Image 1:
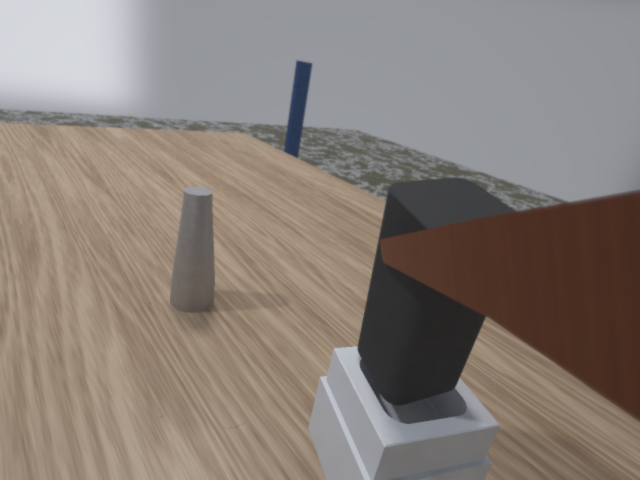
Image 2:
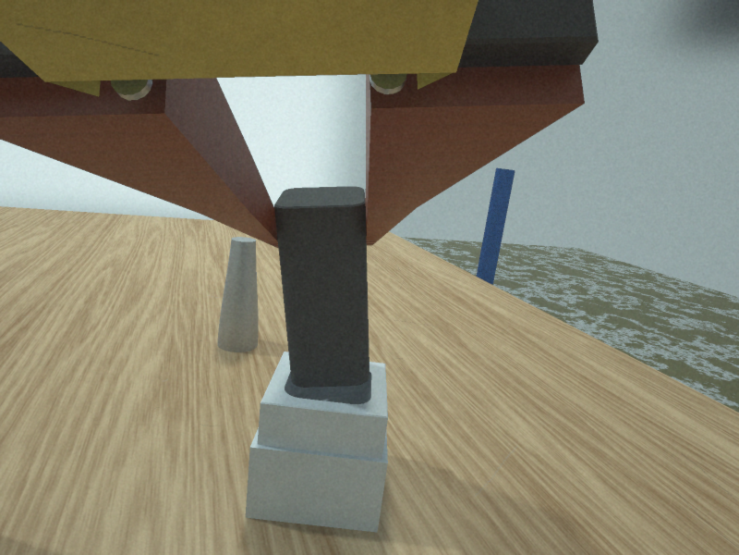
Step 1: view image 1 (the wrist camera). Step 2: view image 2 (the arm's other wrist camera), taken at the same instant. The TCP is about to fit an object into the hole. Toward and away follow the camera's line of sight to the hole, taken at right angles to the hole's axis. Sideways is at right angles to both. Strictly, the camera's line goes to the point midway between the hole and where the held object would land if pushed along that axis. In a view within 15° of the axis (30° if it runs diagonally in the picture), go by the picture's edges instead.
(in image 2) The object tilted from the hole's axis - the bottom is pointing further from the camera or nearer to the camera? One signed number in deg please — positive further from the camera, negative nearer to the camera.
8
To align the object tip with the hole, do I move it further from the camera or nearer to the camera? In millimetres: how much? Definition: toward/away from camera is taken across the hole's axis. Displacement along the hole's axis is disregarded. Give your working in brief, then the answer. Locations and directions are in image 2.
Image 2: bottom at (331, 365), hole at (330, 380)
Image 1: bottom at (405, 364), hole at (411, 383)
Let g be the gap along the axis, d the offset away from image 2's camera, and s the offset to the right in image 2
s ≈ -0.1 mm
In image 2 it looks 5.8 mm out along the axis: 0.89 g + 0.45 d = 5.8
In image 1 it looks -4.1 mm across the axis (right is positive): -0.71 d + 0.71 s = -4.1
Solving: g = 3.6 mm, d = 5.7 mm
Final answer: nearer, 5.7 mm
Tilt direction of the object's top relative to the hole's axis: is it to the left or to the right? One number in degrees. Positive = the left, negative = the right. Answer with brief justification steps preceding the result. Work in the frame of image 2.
Bottom at (331, 365)
50 mm back along its center line: (324, 244)
If it were straight, that would be at (345, 240)
The difference has a component of 20.2 px to the left
At about 2.78 px/mm, that's 20.2 / 2.78 = 7.3 mm
Its top leans asin(7.3 / 50) = 8° that way, so its bottom points to the right
Final answer: 8
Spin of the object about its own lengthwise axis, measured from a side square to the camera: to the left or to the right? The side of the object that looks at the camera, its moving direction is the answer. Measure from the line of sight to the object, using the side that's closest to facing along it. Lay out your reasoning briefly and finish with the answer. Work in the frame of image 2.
Across its bottom, its midline runs from (295, 366) to (367, 364)
Square to the camera, that would run from (295, 368) to (367, 362)
So it's rolled about 4° to the left
Final answer: left
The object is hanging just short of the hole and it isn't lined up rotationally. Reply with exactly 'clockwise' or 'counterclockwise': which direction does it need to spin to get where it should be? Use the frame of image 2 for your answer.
clockwise
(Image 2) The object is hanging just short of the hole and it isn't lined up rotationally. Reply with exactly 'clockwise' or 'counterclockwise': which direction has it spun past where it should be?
counterclockwise
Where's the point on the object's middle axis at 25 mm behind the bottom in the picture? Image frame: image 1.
(420, 315)
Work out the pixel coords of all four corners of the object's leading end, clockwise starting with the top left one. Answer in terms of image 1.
(354, 343), (418, 328), (460, 387), (389, 408)
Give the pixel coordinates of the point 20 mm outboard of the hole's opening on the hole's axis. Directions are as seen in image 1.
(426, 338)
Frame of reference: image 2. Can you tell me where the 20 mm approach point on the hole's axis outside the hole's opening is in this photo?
(335, 331)
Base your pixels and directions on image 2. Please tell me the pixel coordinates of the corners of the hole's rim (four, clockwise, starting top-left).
(295, 358), (371, 367), (371, 406), (280, 395)
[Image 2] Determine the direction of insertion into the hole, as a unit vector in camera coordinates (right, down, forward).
[-0.12, 0.96, 0.25]
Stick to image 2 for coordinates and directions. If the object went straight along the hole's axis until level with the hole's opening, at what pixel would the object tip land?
(330, 373)
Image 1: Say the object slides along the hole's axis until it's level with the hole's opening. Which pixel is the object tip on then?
(402, 372)
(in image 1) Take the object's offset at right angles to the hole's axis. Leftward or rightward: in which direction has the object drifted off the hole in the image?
Leftward
